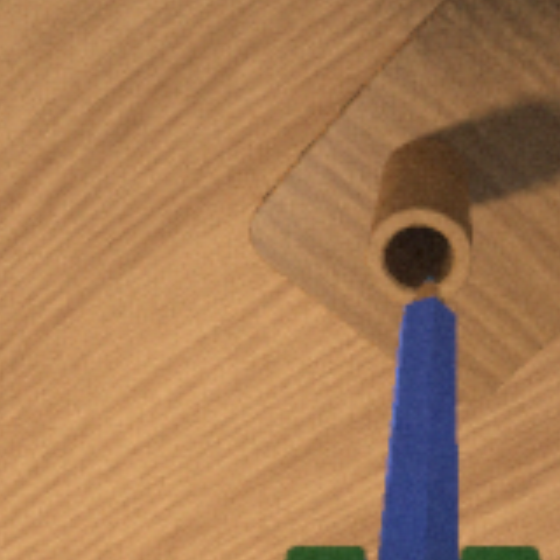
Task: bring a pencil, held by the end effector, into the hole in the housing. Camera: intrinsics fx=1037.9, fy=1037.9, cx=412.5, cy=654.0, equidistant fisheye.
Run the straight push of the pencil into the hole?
Not yet. Move the pencil 2 mm to the left and 2 mm further from the camera. Then push it straight in.
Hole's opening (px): (419, 258)
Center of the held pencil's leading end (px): (429, 278)
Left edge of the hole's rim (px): (384, 257)
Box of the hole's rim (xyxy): [384, 226, 454, 290]
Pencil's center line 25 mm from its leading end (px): (427, 333)
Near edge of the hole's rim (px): (421, 226)
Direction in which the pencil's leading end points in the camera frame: [0.03, -0.68, 0.74]
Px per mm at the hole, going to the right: 5.0
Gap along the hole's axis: 16 mm
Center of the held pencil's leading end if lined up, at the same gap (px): (417, 289)
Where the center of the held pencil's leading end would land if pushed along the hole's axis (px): (431, 248)
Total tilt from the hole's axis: 0 deg
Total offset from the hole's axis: 3 mm
